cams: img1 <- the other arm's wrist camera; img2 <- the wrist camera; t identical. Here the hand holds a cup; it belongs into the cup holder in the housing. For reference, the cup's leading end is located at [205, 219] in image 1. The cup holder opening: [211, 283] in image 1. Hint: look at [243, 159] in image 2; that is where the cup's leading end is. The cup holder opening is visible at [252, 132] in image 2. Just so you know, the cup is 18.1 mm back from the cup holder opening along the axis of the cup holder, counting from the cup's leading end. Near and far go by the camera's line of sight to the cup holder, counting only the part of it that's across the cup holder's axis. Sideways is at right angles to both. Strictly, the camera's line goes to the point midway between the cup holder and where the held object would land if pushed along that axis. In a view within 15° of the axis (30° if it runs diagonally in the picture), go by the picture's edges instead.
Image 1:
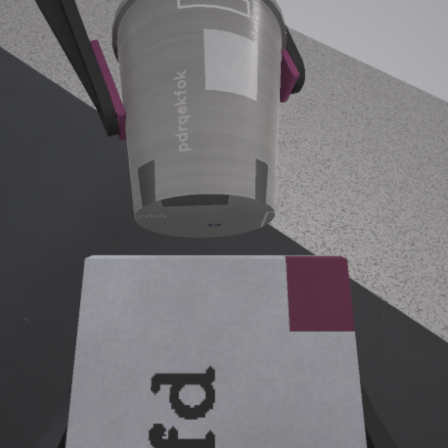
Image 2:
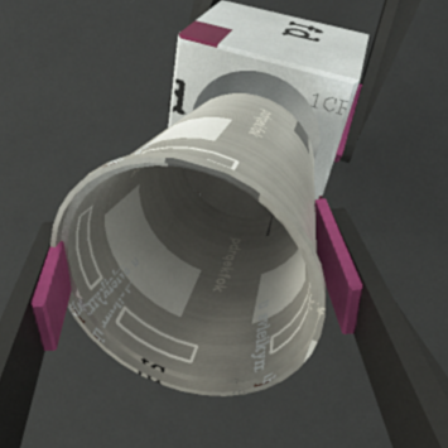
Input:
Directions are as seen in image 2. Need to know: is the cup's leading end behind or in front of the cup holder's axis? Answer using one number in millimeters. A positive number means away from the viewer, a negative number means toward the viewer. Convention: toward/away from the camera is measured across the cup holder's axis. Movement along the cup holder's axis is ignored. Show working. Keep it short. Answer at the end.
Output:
Image 2: leading end at [243, 159], cup holder at [252, 132]
Image 1: leading end at [205, 219], cup holder at [211, 283]
Let g be the gap along the axis, d the offset away from image 2's camera, and s the offset to the right in image 2
s ≈ 1.4 mm
In image 2 it looks 7.9 mm out along the axis: 0.52 g + 0.86 d - 0.01 s = 7.9
In image 1 it looks 17.9 mm out along the axis: 0.97 g - 0.23 d - 0.06 s = 17.9
Solving: g = 18.1 mm, d = -1.8 mm
Final answer: -1.8
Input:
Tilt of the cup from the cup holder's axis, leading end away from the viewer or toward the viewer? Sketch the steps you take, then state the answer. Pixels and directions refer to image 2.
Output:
If it were straight, the cup would be seen about 34° from end-on
It's seen about 28° from end-on
Its tail end leans 34 - 28 = 6° toward the viewer, so its leading end points away from the viewer
Final answer: Away
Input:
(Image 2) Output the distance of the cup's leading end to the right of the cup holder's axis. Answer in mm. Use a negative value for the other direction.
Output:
1.4
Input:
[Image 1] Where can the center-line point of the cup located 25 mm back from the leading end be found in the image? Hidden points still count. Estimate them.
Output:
[202, 137]
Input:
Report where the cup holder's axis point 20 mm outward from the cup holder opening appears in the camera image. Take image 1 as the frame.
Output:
[211, 215]
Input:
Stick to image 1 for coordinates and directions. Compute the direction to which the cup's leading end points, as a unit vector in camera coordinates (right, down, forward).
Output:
[0.04, 0.98, -0.19]
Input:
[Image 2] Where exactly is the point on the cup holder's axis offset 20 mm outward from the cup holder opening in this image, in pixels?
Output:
[234, 164]
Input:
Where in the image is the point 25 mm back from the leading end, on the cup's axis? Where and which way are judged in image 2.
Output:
[221, 203]
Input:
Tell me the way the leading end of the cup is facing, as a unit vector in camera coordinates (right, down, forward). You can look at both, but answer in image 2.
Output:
[0.28, -0.38, 0.88]
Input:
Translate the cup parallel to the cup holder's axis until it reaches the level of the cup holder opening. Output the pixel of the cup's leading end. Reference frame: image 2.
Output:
[259, 130]
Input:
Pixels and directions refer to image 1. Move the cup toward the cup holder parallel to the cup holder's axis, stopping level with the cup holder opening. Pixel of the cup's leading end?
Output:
[204, 281]
